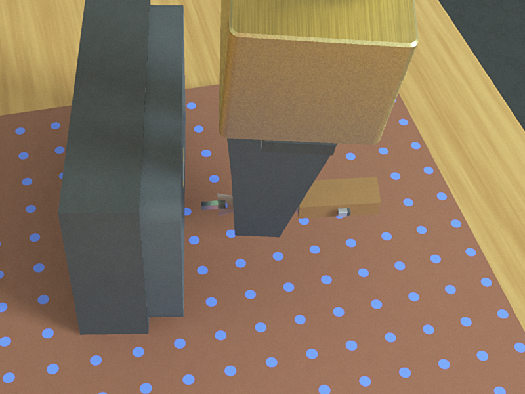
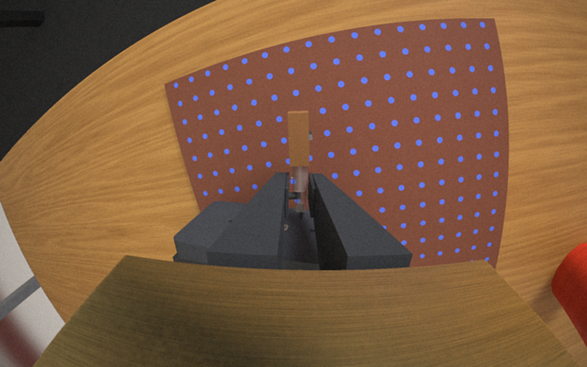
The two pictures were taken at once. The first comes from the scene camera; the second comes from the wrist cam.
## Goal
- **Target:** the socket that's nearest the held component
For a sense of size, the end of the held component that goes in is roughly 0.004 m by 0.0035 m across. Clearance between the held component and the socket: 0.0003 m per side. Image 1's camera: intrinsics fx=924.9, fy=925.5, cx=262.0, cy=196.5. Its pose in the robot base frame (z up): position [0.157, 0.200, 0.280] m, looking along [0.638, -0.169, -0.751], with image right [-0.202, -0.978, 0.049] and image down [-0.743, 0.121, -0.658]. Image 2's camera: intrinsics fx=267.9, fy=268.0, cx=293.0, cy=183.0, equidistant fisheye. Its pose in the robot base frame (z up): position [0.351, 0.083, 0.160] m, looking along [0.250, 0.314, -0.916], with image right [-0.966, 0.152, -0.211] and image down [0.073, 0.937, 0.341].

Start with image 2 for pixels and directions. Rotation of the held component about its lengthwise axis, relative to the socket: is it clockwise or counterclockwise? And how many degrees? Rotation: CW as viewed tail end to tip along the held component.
Can't tell exactly from this view: probably between 21 degrees clockwise and 23 degrees counterclockwise. A closer look or another angle would help.
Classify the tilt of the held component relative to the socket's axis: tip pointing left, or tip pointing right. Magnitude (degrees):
right, 2 degrees
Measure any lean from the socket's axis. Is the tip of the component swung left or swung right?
It's swung right.
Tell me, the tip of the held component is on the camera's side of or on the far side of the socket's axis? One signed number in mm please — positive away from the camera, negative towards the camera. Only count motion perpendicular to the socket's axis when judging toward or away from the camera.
+5
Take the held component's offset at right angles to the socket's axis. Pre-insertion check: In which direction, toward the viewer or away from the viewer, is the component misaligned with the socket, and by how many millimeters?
Away from the viewer, 5 mm
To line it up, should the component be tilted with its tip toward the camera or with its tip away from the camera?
Tilt it 3° with its tip toward the camera.
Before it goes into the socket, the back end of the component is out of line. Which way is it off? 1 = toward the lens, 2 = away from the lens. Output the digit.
1
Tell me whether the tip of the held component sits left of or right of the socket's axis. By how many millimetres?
left, 8 mm
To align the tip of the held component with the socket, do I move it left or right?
right
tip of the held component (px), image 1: (201, 205)
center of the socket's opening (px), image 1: (183, 217)
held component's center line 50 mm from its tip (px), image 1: (326, 198)
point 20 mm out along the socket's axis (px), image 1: (234, 216)
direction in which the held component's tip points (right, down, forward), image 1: [-1.00, 0.06, -0.04]
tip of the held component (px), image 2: (301, 217)
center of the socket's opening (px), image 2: (312, 230)
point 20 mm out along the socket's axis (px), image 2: (313, 203)
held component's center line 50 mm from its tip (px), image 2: (299, 145)
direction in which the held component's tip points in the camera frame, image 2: [0.04, 0.92, 0.39]
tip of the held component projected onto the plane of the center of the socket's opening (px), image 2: (301, 226)
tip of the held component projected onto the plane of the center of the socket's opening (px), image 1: (183, 205)
